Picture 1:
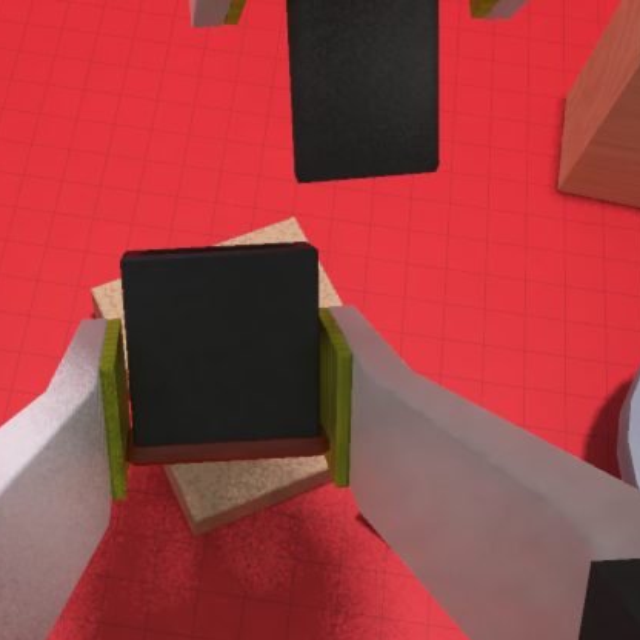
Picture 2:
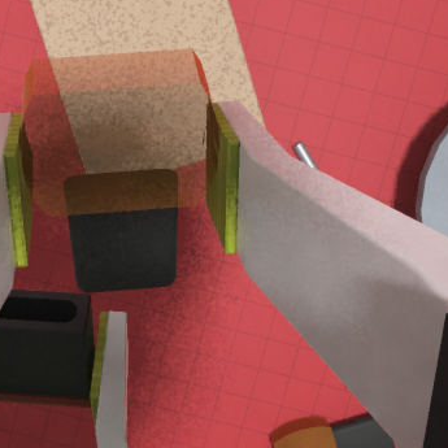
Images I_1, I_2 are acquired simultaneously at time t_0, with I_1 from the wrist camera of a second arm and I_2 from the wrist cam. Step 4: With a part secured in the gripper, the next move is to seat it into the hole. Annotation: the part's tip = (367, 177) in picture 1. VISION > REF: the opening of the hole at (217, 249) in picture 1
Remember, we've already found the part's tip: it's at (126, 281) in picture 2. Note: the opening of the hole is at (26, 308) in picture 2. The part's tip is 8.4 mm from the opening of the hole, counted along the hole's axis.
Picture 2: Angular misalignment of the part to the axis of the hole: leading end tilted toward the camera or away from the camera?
toward
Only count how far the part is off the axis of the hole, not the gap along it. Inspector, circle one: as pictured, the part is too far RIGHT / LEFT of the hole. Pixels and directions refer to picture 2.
Right
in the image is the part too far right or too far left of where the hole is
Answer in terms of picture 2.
too far right
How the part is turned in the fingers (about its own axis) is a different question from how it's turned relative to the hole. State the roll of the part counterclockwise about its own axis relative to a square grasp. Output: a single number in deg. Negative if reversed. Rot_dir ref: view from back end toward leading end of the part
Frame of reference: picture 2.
0
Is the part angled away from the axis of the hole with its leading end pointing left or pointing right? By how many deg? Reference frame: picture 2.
1° right
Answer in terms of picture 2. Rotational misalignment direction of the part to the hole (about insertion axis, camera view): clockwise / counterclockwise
counterclockwise
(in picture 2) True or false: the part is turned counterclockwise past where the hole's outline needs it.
True
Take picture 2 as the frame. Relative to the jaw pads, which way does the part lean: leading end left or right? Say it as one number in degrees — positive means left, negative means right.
-1
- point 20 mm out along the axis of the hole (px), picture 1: (211, 93)
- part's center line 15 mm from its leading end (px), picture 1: (364, 60)
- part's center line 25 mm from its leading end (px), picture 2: (121, 193)
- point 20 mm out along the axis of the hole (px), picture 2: (15, 247)
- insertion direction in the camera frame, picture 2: [0.00, 0.68, 0.73]
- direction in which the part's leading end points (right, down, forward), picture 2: [0.03, 0.70, 0.71]
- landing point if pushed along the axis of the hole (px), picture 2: (126, 305)
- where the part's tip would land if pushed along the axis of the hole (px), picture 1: (367, 239)
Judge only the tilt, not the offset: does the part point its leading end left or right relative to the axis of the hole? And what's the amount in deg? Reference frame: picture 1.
2° right
